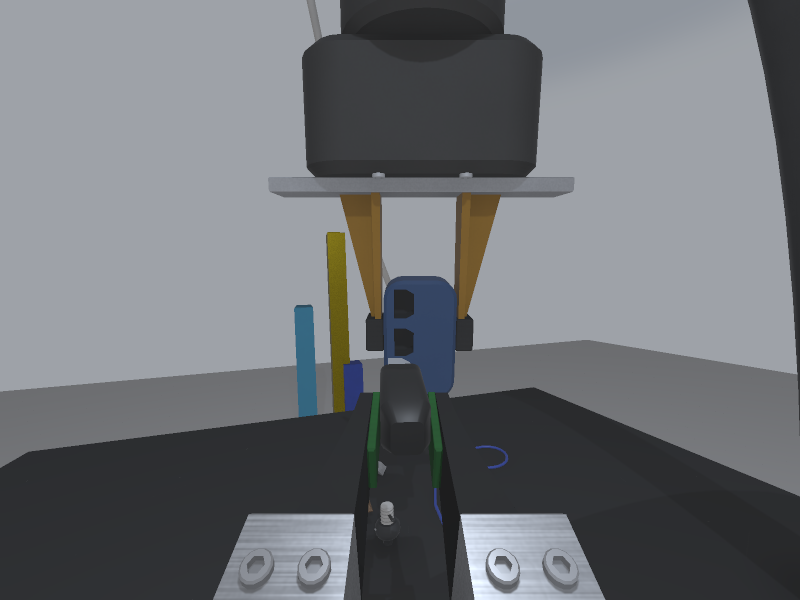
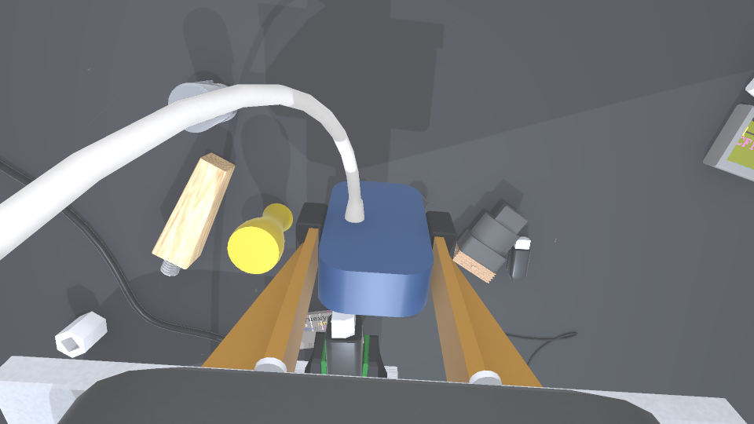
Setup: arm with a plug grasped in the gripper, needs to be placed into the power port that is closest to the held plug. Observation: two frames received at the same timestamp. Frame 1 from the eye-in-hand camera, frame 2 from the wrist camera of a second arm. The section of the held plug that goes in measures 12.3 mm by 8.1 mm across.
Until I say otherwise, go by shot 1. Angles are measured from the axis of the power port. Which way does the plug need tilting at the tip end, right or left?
Right
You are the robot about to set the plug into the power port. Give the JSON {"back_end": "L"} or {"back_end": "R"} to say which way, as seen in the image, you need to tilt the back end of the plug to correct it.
{"back_end": "L"}
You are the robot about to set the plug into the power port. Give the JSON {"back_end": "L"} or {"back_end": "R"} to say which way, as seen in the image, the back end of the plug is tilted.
{"back_end": "R"}
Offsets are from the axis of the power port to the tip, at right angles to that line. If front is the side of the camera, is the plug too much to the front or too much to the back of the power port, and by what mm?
Too much to the back, 3.2 mm.
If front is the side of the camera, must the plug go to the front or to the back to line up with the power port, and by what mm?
To the front, 3.2 mm.
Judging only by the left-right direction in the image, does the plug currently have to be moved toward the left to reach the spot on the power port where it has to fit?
No
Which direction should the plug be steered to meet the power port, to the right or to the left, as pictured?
It should be steered to the right.
